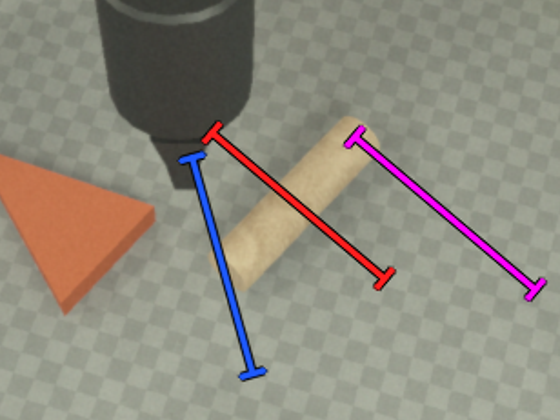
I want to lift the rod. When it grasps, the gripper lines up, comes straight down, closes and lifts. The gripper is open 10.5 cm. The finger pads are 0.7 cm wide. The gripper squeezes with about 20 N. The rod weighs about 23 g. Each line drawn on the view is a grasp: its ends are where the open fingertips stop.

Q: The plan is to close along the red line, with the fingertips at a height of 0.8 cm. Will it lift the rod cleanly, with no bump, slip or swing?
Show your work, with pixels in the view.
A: Open fingertips: [212, 132] and [384, 278]
Way in: clear.
The fingers overlap it by 1.5 cm from their tips.
Width at the pads: 2.2 cm
Once gripped, the pads press on it head-on.
Weight: about 23 g
Center of mass: [295, 201], 0.1 cm horizontally from the middle of where it's gripped
The pads can hold that.
Answer: Yes
